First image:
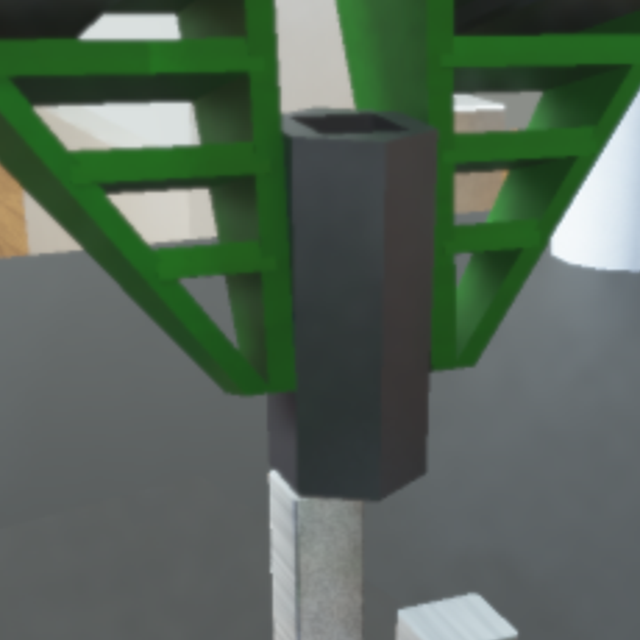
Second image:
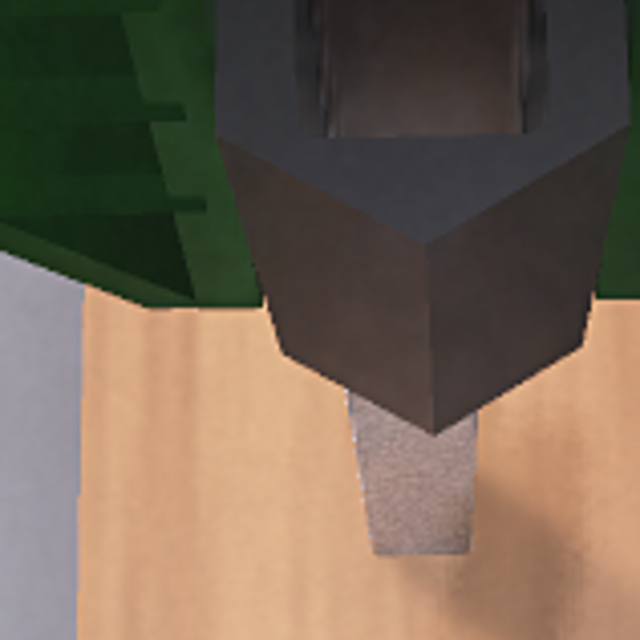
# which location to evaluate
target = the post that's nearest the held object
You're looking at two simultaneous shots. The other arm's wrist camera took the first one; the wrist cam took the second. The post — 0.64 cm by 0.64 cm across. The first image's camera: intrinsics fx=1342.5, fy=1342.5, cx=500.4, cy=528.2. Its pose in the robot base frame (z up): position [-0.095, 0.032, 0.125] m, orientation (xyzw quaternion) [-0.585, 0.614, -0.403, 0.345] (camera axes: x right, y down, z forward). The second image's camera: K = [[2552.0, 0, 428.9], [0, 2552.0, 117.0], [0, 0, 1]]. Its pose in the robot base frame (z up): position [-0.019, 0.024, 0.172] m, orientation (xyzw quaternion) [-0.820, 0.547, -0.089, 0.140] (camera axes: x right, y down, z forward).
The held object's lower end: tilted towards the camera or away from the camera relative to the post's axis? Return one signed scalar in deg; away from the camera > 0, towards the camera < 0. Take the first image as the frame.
1
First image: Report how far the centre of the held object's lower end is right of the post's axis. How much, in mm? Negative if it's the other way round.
2.5
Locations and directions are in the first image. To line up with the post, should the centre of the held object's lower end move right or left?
Left
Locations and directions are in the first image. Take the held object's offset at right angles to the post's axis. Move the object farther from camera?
Yes
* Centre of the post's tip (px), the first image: [316, 480]
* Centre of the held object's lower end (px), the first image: [347, 471]
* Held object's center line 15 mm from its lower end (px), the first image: [348, 291]
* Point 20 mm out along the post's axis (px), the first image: [313, 242]
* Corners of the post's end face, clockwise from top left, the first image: [267, 471], [337, 460], [366, 488], [294, 501]
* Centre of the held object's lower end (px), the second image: [430, 268]
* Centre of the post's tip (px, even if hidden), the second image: [402, 176]
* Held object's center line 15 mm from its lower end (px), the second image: [425, 149]
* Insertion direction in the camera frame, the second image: [0.01, 0.33, 0.94]
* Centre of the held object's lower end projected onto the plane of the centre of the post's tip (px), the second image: [430, 285]
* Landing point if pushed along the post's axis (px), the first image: [347, 498]
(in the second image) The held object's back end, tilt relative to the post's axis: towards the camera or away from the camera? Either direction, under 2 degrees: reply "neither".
neither
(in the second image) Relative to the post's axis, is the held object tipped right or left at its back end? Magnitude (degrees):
0 degrees
